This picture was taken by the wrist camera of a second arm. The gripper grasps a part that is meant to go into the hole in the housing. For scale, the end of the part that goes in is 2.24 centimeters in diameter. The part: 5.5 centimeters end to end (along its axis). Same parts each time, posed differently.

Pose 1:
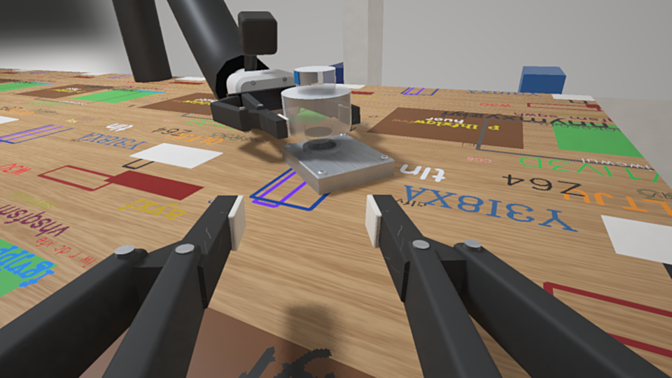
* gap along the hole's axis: 4.4 mm

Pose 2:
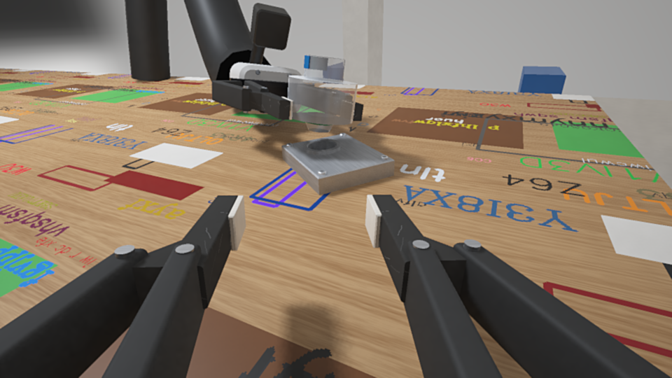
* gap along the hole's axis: 12.4 mm

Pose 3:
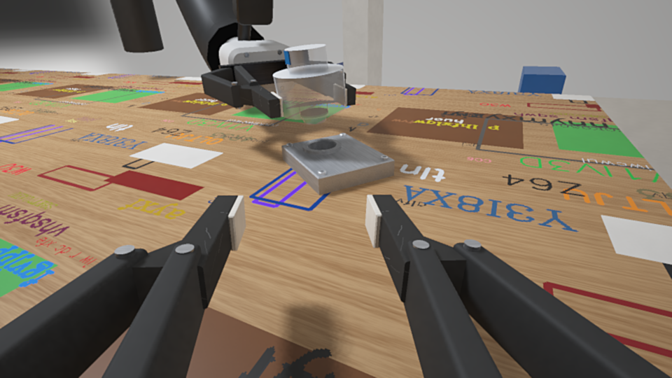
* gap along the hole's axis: 19.4 mm

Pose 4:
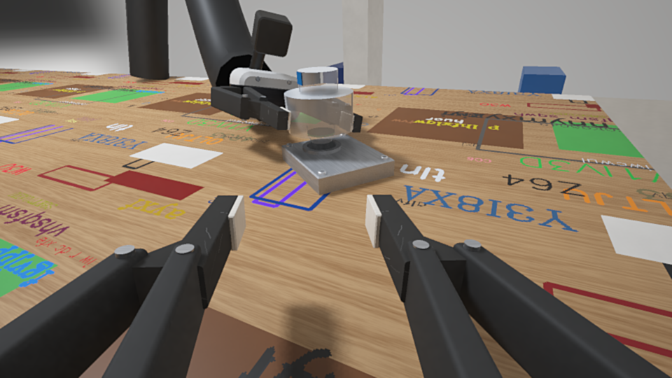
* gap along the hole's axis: 3.6 mm

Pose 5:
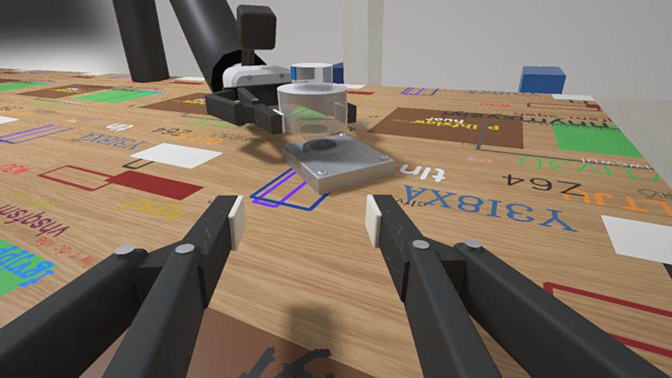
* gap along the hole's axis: 7.3 mm

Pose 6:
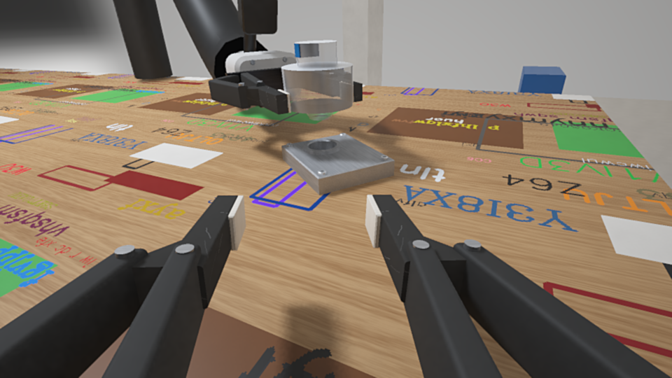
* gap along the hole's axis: 22.5 mm

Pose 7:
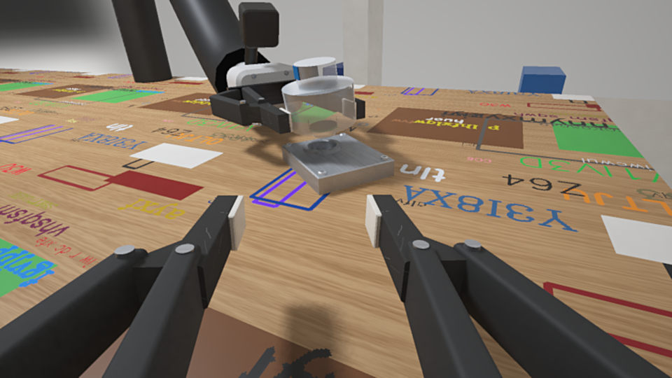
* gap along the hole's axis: 10.6 mm
